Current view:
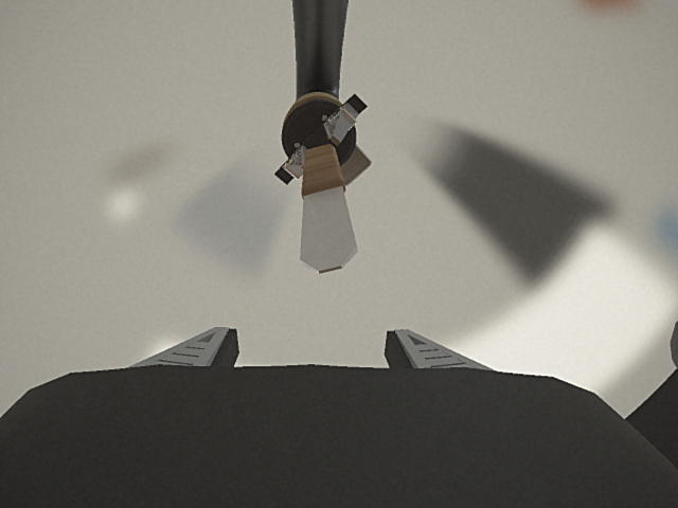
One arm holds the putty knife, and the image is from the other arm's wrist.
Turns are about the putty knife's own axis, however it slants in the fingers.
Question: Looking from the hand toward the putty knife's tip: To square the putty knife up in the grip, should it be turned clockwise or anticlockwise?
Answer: Clockwise

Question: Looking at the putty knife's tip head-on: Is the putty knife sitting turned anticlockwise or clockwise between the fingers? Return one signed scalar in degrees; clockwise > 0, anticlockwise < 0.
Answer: +31

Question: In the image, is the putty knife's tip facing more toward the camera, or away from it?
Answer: Toward
